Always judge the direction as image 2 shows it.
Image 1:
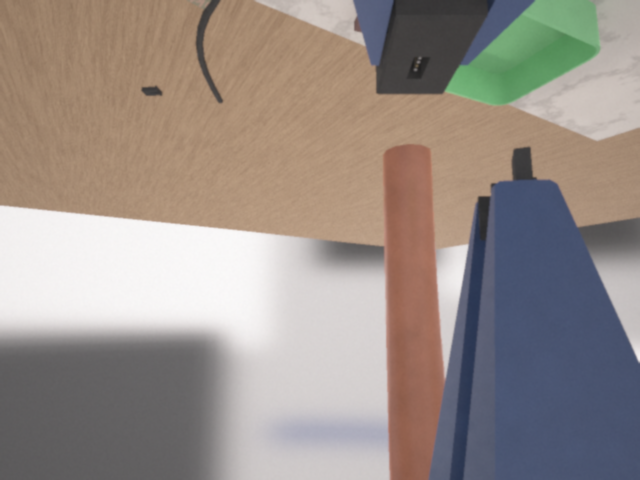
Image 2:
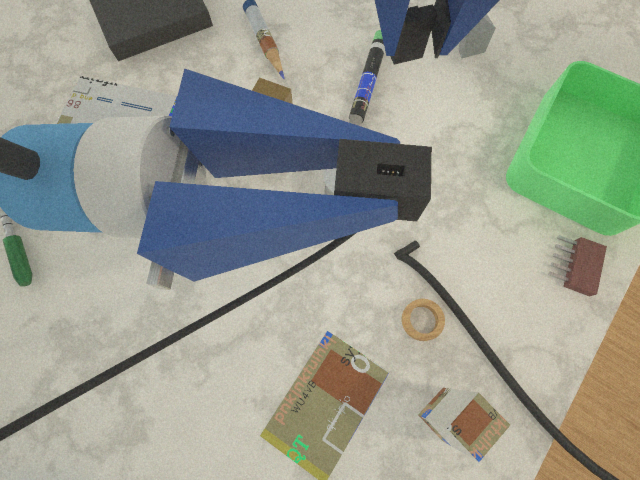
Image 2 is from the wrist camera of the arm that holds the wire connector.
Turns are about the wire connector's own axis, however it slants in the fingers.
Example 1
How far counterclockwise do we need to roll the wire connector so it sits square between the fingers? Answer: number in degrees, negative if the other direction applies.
-16
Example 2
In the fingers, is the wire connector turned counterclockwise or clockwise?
Counterclockwise
